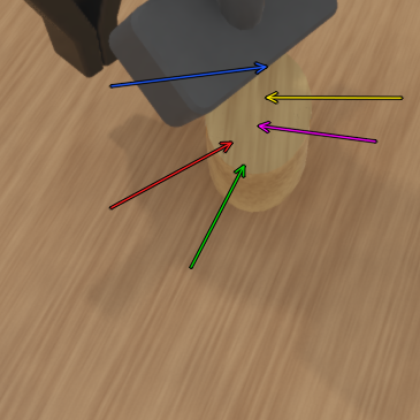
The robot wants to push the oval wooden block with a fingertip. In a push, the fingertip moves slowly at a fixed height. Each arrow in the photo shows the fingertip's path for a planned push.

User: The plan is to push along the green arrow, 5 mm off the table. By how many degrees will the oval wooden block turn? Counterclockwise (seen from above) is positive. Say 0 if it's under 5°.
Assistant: 0

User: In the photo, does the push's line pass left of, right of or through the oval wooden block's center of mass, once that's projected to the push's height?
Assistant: Through it

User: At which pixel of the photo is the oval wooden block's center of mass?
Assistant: [258, 126]

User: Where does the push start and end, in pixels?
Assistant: From [191, 267] to [243, 166]
